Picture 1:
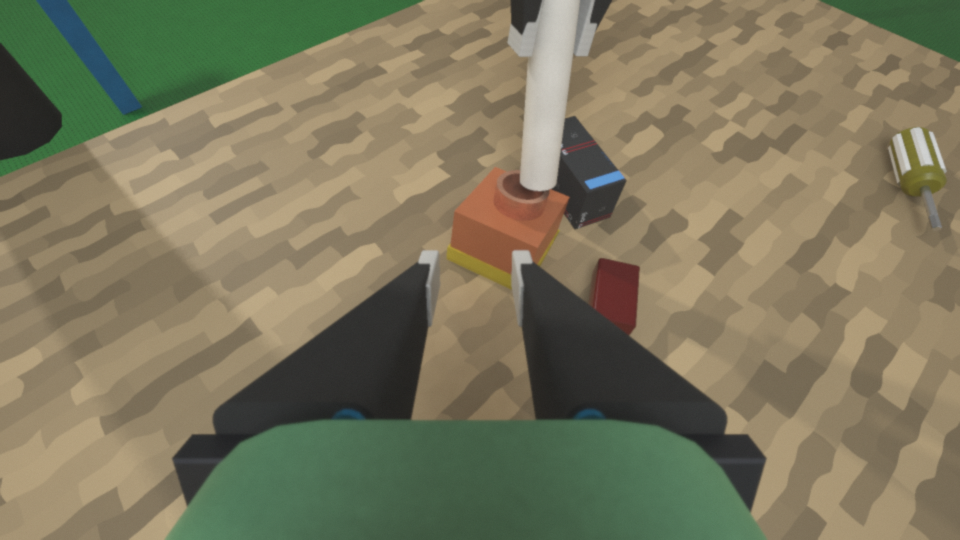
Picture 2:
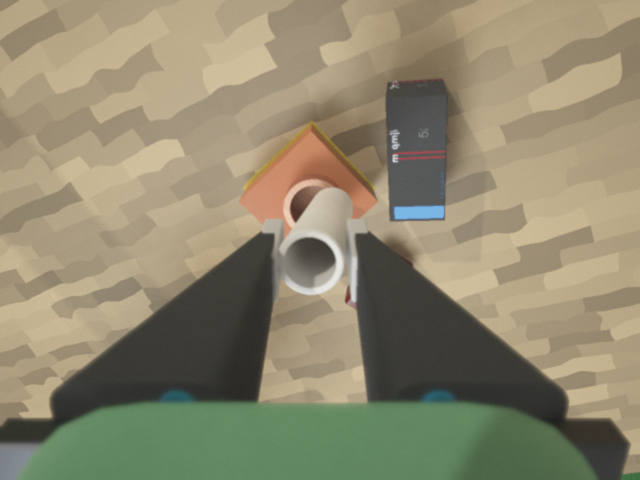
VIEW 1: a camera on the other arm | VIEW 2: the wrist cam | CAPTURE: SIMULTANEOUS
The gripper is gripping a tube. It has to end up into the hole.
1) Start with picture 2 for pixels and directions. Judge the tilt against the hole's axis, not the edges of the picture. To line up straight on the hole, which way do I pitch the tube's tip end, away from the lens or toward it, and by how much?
Toward the lens, 7.7°
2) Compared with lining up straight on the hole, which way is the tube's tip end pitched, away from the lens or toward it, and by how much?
Away from the lens, 7.7°
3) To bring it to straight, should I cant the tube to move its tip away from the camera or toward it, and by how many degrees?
Tip toward the camera, 7.7°
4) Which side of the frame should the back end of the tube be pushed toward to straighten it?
Right
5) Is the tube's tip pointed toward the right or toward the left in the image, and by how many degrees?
Toward the right, 5.2°
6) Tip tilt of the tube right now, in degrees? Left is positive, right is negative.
-5.2°
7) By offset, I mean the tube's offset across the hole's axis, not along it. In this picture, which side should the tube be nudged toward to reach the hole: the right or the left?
It should be nudged toward the left.
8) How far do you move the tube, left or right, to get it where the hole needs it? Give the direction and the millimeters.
9 mm left
